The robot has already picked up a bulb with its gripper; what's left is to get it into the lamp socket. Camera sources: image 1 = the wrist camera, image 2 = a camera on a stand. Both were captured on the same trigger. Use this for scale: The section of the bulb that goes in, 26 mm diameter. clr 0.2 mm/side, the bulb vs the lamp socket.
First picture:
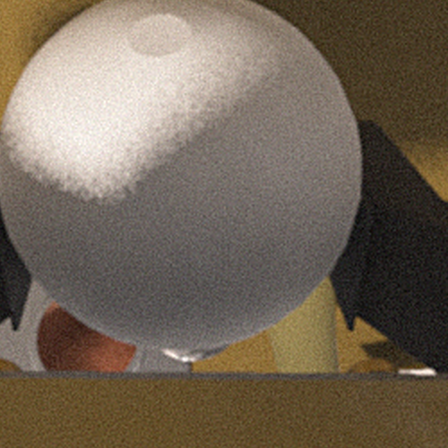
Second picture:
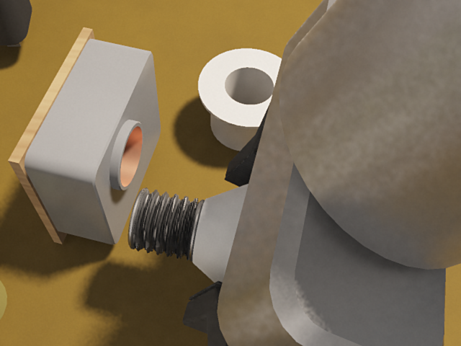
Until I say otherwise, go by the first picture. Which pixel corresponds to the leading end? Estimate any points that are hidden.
(190, 308)
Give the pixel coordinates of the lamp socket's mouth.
(87, 334)
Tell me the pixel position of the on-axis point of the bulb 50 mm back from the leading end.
(177, 194)
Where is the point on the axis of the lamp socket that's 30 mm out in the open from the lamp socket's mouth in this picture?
(69, 284)
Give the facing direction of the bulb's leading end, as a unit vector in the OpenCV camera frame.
[0.13, 0.63, 0.76]
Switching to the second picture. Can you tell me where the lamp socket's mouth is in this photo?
(131, 156)
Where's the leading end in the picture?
(136, 218)
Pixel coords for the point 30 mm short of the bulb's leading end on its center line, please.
(209, 232)
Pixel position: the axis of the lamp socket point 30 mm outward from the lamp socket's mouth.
(199, 172)
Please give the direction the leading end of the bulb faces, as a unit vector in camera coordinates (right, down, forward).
[-0.98, -0.19, 0.07]
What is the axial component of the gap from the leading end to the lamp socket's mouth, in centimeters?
1.11 cm
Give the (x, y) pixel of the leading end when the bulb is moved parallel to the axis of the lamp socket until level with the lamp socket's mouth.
(110, 211)
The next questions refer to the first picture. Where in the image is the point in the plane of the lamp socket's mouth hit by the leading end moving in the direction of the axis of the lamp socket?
(190, 325)
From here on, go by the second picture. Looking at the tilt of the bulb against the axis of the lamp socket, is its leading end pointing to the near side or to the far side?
near side
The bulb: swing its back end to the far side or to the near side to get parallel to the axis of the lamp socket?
near side
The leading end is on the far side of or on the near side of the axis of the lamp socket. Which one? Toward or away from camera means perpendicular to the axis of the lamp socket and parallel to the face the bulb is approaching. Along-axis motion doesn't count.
near side
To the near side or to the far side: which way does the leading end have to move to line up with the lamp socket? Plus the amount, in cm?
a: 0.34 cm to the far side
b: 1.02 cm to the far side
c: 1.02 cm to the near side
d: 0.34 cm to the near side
b
